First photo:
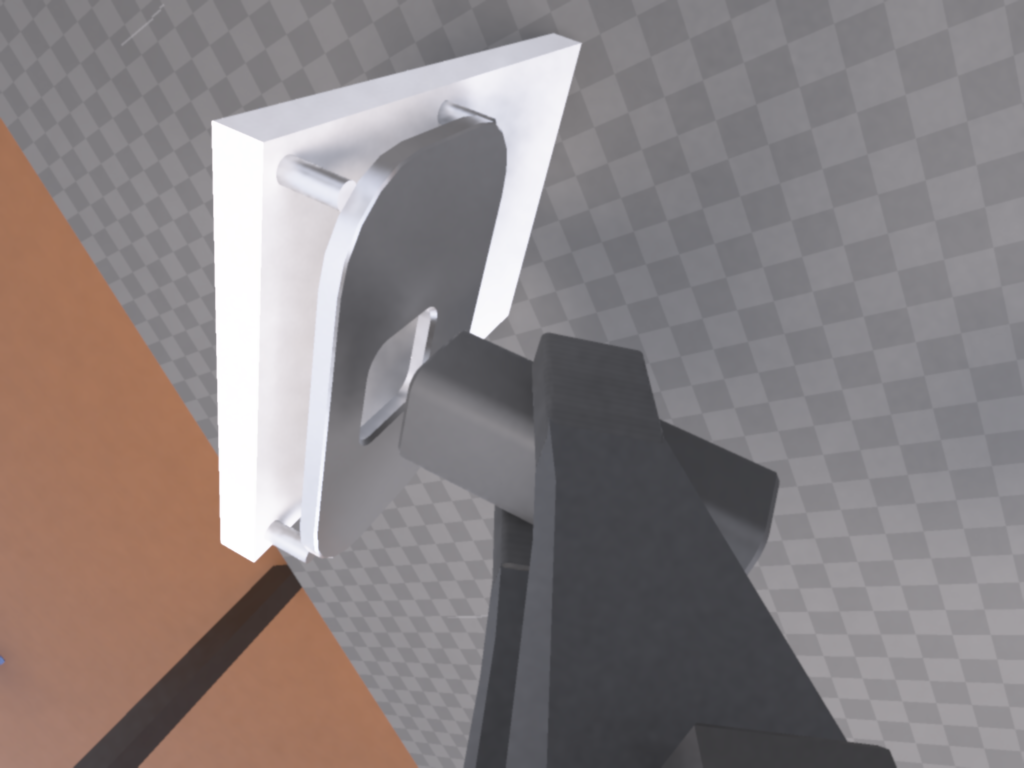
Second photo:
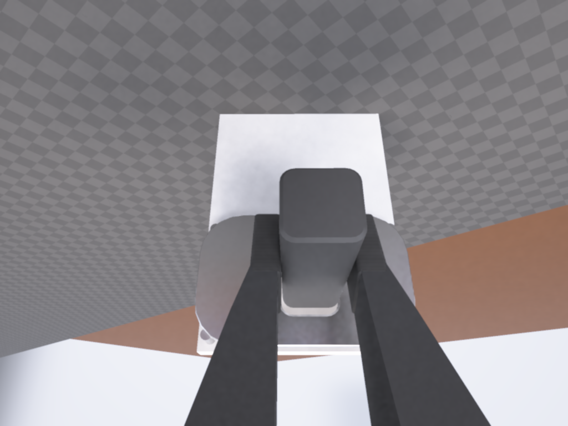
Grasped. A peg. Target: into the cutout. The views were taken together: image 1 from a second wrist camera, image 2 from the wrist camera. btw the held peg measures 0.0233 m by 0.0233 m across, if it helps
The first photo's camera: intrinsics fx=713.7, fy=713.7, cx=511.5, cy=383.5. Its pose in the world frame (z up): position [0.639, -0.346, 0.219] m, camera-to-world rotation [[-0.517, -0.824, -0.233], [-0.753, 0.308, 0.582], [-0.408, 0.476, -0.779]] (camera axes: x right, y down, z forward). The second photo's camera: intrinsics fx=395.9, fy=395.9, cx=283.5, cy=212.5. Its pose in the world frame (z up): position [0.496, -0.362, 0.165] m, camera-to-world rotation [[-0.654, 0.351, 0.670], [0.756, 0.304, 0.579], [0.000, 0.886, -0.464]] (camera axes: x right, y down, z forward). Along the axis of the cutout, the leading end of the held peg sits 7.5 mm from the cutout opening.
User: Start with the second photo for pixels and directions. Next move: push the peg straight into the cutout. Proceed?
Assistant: Yes. It's lined up and straight, so push it straight in.
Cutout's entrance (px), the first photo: (399, 376)
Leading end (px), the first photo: (430, 391)
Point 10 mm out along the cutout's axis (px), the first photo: (440, 396)
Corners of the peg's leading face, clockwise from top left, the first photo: (410, 375), (463, 327), (446, 404), (396, 456)
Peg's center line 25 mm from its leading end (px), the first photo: (538, 443)
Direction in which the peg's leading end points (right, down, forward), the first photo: [-0.89, -0.41, 0.21]
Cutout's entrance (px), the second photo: (309, 286)
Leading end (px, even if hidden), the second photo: (310, 281)
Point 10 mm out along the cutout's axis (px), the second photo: (310, 279)
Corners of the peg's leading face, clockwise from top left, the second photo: (285, 257), (333, 257), (336, 305), (285, 306)
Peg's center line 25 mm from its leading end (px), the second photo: (313, 260)
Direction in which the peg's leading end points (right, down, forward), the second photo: [0.01, 0.46, 0.89]
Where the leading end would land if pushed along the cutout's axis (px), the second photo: (309, 286)
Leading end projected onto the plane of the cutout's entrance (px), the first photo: (399, 376)
